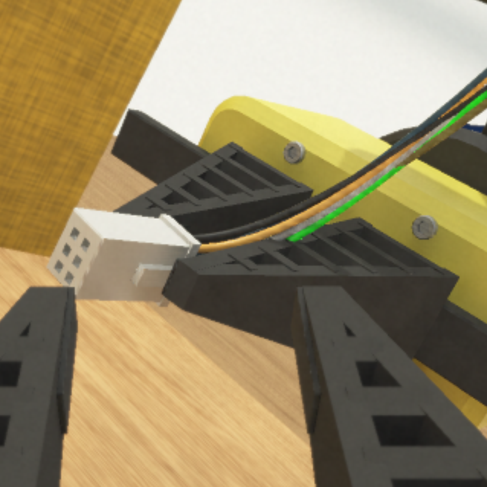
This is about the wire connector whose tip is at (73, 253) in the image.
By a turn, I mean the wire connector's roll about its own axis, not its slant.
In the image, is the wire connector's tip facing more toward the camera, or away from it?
Toward
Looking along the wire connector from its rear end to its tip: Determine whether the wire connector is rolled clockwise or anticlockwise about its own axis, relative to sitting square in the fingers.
Anticlockwise
